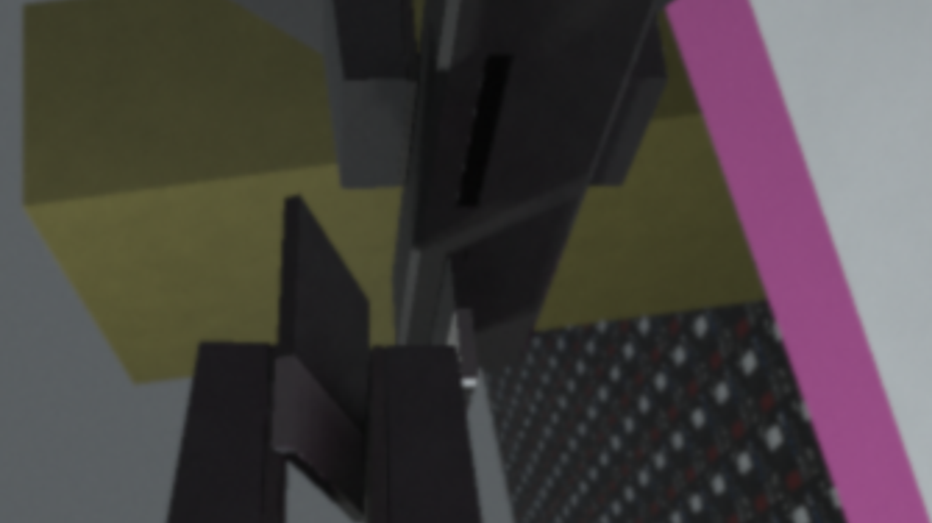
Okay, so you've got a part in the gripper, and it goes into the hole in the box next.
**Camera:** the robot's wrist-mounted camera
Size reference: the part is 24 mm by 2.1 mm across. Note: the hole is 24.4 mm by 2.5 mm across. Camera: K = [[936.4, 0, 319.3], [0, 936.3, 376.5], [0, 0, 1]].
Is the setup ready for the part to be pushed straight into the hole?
Not yet. Twist the part 22° clockwise, as seen from its back end. Move the part 19.0 mm to the right and 13.4 mm toward the viewer. Then guide it straight in.

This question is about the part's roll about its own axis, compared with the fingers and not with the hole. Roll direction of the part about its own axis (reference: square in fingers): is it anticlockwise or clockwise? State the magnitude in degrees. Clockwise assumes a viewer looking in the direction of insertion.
anticlockwise, 22°

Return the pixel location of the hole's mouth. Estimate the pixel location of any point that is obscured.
(481, 140)

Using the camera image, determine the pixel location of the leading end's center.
(329, 251)

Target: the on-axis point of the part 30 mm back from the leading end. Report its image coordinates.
(325, 471)

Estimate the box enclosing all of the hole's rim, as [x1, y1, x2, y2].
[456, 56, 512, 209]

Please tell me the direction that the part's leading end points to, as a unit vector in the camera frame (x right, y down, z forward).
[0.02, -0.88, 0.48]

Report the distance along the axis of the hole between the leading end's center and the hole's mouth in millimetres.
3.9 mm

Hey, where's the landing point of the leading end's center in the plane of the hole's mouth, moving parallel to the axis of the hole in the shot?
(329, 227)

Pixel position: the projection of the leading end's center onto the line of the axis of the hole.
(485, 166)

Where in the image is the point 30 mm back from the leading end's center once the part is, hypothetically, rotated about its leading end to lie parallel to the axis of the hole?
(335, 470)

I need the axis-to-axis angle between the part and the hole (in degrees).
2°
